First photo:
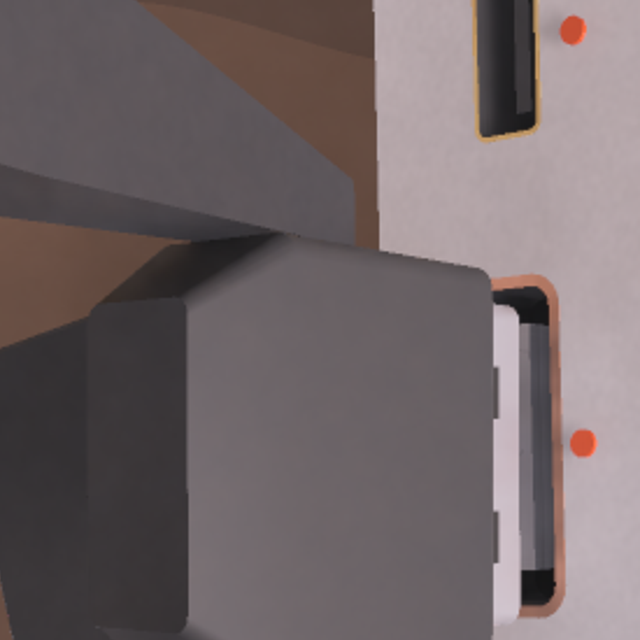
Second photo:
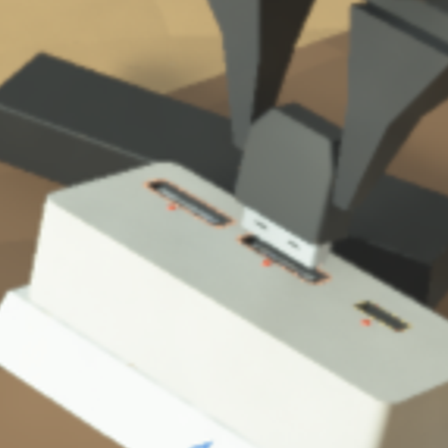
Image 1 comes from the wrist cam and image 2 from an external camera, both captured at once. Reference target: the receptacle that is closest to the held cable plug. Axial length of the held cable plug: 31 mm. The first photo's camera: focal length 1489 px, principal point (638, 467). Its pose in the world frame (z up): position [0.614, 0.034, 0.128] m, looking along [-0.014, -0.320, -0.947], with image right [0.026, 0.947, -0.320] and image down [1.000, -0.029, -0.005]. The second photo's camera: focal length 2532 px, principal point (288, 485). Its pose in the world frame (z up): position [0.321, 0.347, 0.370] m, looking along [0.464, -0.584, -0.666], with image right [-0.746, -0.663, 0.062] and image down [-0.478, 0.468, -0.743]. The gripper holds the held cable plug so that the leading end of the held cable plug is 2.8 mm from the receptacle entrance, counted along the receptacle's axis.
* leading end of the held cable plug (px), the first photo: (488, 465)
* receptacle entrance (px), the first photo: (515, 446)
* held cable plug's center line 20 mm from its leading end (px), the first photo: (281, 465)
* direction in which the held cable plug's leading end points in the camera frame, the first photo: [0.53, 0.00, 0.85]
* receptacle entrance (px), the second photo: (283, 258)
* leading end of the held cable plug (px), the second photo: (283, 244)
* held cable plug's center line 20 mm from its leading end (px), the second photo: (302, 164)
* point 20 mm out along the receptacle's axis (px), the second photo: (303, 178)
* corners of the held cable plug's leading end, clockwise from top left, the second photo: (238, 225), (255, 220), (328, 263), (311, 269)
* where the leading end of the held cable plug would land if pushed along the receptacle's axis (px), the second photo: (280, 255)
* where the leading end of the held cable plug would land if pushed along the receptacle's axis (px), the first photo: (511, 465)
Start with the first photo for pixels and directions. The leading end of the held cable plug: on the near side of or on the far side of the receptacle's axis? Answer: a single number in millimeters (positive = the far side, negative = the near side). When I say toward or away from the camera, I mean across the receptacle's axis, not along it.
0
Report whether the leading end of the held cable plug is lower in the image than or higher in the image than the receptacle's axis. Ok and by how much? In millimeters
lower, 1 mm
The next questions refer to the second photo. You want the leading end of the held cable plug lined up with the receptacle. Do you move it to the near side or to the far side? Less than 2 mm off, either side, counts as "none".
none
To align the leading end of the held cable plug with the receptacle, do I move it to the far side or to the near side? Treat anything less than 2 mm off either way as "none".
none
